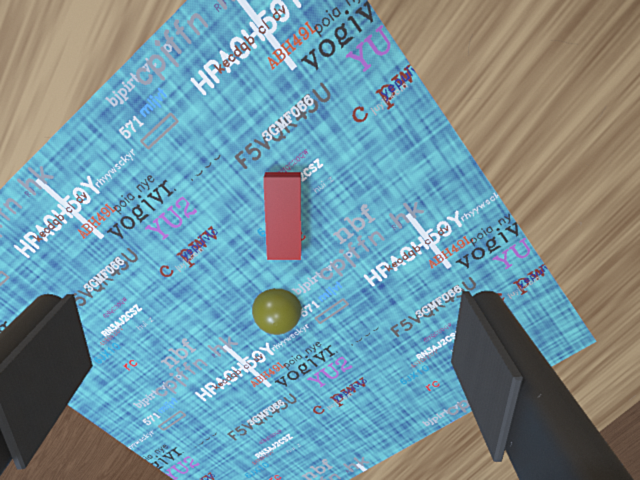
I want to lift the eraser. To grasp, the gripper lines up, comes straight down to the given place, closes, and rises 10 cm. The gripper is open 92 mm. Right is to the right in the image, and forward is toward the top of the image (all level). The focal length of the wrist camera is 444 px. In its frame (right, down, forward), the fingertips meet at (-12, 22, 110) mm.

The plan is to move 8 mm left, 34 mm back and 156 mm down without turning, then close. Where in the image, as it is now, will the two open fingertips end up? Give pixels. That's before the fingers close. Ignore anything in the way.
(203, 219) and (357, 219)

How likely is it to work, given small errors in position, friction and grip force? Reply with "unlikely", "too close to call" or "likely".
likely
